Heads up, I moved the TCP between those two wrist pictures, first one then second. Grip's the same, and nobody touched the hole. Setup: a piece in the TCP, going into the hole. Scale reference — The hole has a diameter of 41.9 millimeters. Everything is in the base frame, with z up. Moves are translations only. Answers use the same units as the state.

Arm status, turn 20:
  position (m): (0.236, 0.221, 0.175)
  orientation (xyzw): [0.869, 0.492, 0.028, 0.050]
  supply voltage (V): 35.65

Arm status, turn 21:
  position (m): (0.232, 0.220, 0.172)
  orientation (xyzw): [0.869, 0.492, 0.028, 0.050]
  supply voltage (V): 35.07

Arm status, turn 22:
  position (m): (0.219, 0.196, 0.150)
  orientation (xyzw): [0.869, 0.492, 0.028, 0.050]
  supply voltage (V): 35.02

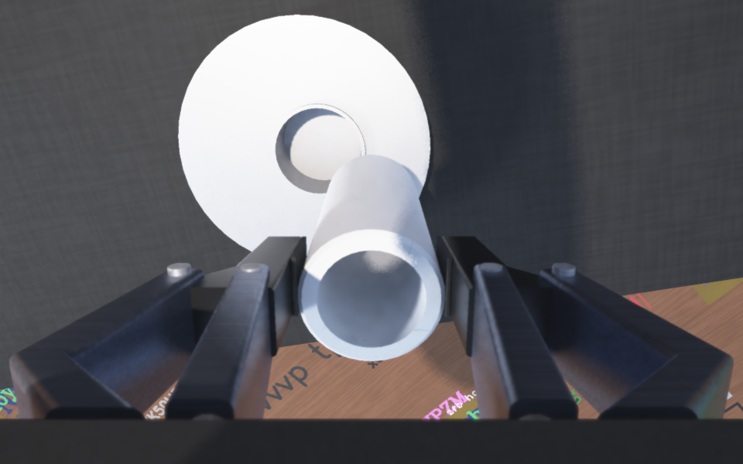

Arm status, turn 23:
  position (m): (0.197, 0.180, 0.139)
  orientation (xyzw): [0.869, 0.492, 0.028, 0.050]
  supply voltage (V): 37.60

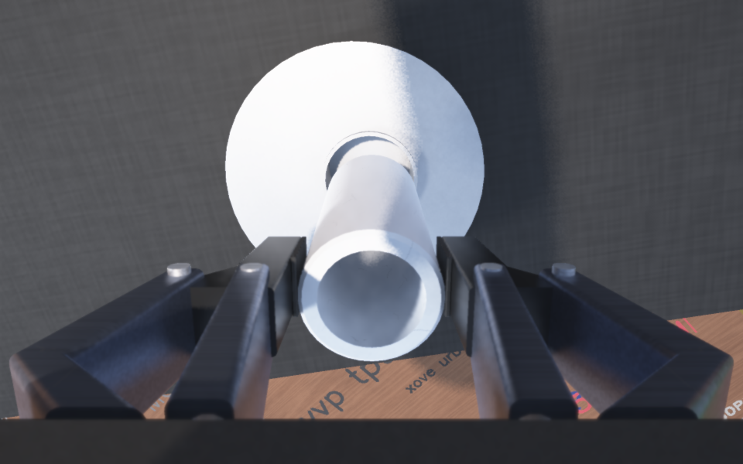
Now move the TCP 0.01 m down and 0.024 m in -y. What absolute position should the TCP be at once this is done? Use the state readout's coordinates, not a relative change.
(0.197, 0.156, 0.129)
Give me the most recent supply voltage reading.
37.60 V
